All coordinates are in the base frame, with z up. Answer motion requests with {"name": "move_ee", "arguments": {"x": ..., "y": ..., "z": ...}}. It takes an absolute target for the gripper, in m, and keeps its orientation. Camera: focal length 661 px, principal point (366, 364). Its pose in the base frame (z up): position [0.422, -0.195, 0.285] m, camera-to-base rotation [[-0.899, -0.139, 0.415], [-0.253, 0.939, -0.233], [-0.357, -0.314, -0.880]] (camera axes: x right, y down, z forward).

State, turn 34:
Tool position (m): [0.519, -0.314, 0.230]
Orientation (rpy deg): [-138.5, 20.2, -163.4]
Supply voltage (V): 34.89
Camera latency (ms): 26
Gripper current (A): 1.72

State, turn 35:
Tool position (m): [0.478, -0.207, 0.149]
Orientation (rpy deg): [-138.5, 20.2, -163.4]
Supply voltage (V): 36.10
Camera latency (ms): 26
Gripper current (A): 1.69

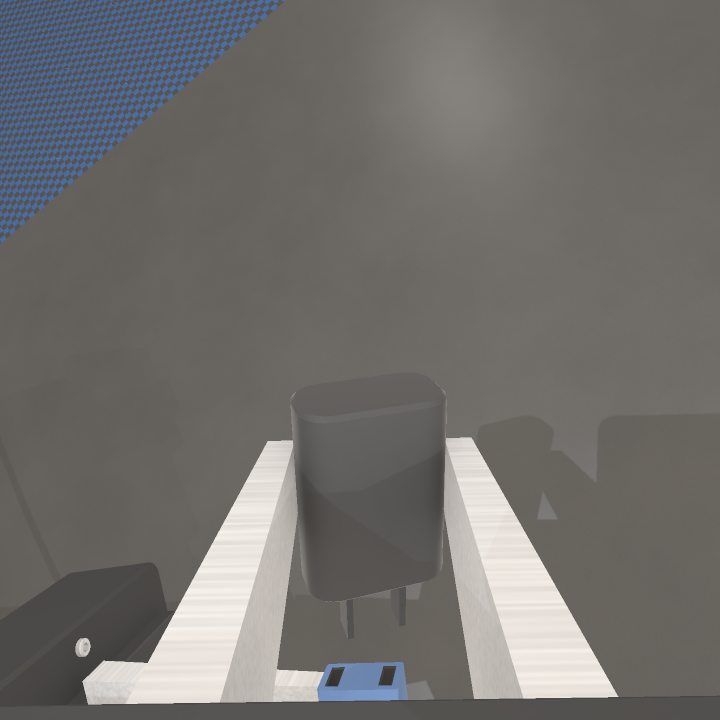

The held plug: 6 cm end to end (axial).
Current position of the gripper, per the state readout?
[0.478, -0.207, 0.149]

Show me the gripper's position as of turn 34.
[0.519, -0.314, 0.230]

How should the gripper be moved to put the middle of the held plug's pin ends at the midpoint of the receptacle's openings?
{"name": "move_ee", "arguments": {"x": 0.478, "y": -0.195, "z": 0.148}}

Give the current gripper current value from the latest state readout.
1.69 A
